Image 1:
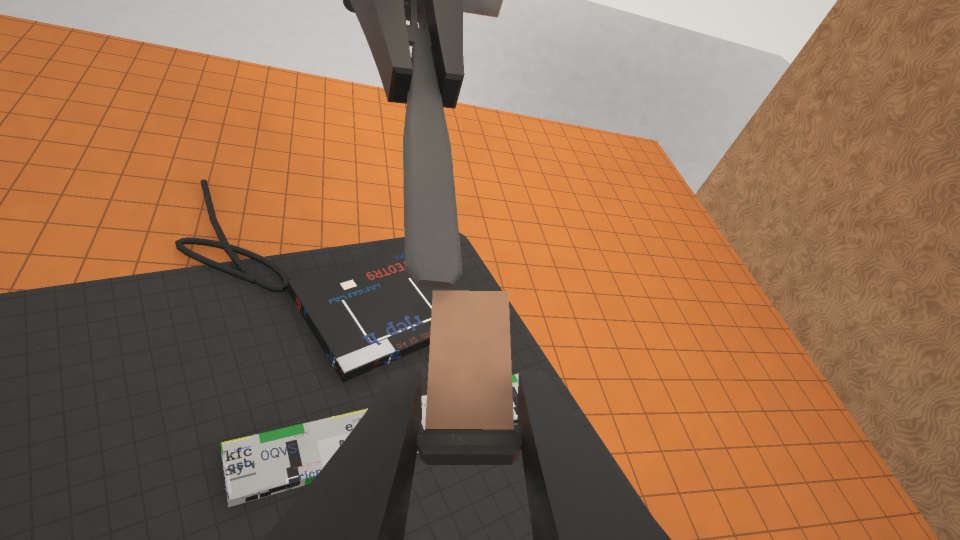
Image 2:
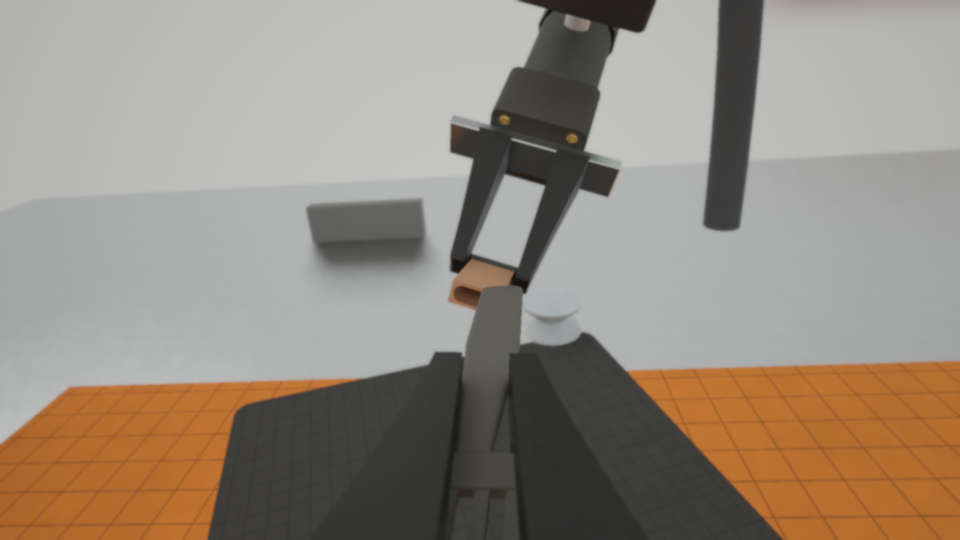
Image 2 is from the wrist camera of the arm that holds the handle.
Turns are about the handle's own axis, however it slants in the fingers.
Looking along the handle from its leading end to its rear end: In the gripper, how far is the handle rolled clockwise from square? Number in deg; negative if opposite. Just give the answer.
4
